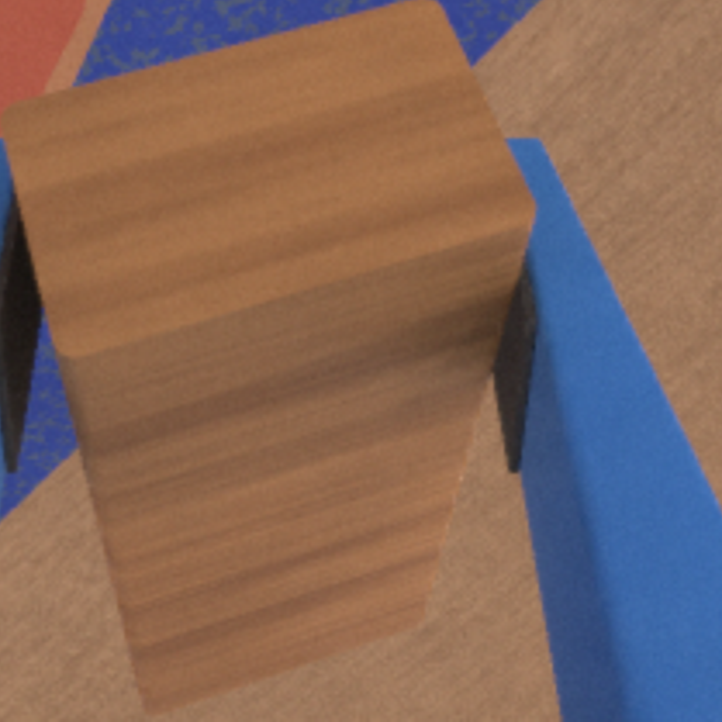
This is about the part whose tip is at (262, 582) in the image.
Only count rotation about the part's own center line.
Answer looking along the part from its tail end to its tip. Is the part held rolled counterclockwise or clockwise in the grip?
Counterclockwise
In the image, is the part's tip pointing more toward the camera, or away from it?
Away
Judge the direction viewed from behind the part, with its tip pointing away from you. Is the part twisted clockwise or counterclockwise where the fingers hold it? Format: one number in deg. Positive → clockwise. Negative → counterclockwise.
-17
